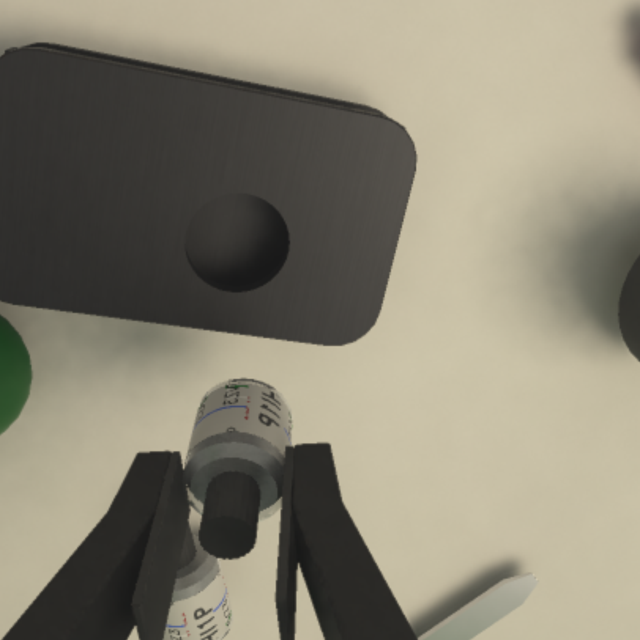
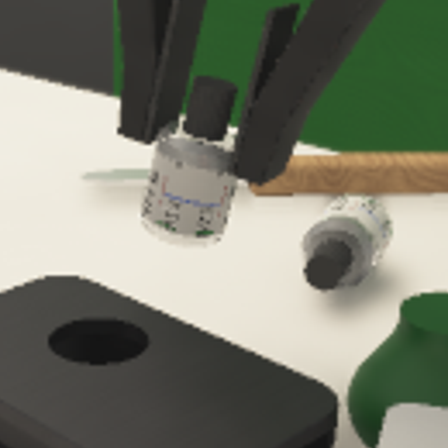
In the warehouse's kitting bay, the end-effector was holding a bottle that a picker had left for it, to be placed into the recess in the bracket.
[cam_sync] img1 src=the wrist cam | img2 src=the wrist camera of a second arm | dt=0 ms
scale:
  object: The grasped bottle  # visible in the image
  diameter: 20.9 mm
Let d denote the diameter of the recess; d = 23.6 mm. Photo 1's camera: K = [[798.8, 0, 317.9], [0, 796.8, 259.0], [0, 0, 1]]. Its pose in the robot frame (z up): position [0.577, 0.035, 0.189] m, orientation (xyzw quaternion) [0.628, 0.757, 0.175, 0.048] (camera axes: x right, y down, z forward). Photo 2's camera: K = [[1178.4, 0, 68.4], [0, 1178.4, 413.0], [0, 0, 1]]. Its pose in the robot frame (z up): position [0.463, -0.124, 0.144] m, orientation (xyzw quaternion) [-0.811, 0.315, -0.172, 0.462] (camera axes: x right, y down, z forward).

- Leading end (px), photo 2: (179, 233)
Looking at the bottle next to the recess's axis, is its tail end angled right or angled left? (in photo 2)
Right
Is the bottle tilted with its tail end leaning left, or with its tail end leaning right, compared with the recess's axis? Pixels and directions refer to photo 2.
Right
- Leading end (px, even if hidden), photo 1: (245, 412)
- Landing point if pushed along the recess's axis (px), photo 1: (241, 381)
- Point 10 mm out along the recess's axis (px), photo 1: (240, 258)
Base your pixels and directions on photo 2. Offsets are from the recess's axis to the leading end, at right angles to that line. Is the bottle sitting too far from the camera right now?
Yes
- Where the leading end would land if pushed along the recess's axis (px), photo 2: (177, 288)
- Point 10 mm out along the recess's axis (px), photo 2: (98, 301)
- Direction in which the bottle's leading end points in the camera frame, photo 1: [0.01, -0.43, 0.90]
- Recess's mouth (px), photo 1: (237, 243)
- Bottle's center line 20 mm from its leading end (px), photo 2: (198, 156)
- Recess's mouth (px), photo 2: (98, 340)
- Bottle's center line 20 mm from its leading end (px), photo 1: (236, 472)
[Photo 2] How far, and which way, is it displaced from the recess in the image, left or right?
18.8 mm right
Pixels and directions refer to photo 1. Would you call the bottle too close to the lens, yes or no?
No
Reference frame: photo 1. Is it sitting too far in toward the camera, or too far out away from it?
Too far out away from it
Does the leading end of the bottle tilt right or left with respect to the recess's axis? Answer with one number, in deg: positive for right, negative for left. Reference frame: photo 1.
9
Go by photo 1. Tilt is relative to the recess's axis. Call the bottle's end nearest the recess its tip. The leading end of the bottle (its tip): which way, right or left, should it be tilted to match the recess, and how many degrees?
Left, 9°
